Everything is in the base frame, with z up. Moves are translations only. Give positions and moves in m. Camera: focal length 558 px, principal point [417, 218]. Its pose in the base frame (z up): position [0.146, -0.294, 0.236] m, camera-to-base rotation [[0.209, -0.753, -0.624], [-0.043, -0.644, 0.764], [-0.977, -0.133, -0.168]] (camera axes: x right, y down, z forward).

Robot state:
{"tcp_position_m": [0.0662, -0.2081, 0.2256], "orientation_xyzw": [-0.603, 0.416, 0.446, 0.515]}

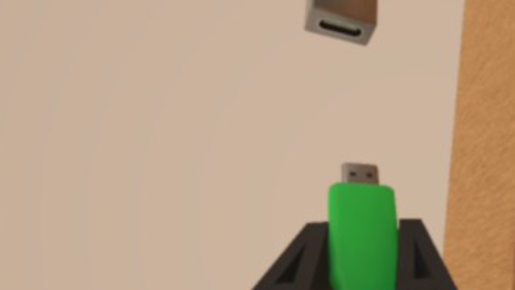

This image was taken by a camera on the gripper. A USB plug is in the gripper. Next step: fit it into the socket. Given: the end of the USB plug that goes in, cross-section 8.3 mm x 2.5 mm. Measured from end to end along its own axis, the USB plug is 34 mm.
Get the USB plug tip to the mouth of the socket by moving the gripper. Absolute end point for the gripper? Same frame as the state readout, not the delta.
[0.0946, -0.2032, 0.2337]
